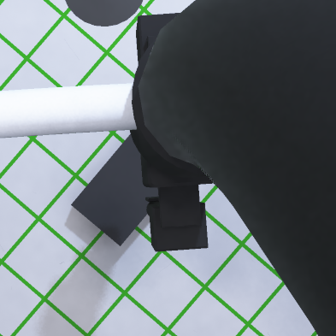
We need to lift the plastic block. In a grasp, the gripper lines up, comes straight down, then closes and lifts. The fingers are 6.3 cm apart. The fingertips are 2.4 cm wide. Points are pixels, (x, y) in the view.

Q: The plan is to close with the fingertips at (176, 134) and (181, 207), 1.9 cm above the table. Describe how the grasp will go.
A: It slips out as the fingers close.
